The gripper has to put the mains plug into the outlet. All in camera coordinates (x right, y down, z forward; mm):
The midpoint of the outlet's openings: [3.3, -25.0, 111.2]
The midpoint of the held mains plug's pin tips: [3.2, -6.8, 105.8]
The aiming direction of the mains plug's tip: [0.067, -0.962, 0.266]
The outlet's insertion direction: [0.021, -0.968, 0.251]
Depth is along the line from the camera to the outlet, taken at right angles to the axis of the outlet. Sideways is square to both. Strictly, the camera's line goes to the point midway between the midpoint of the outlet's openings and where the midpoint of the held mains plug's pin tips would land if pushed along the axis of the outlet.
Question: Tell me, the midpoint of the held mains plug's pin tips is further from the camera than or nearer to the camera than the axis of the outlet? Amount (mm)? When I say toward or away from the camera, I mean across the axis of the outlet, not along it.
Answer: nearer, 0.7 mm

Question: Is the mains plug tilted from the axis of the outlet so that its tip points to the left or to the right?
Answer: right

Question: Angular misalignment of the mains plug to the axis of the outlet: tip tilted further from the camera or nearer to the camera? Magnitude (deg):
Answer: further, 1°
